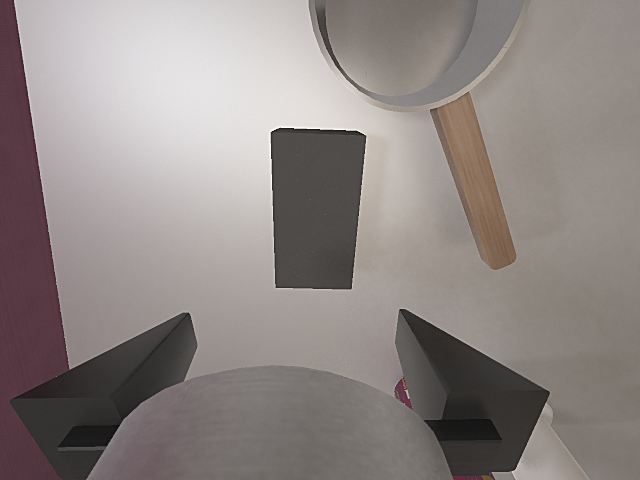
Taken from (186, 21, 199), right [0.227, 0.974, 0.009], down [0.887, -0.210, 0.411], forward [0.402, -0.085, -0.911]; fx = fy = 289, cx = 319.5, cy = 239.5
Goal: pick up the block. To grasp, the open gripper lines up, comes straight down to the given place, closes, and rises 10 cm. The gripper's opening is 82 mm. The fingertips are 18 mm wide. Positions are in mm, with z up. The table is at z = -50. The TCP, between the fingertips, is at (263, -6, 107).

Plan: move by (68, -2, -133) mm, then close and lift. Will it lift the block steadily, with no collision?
No.

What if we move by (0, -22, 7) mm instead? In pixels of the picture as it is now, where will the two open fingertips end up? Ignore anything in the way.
(134, 352) and (345, 349)

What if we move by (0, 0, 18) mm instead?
(174, 364) and (409, 360)

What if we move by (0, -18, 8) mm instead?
(141, 352) and (354, 348)

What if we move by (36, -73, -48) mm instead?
(137, 342) and (268, 340)
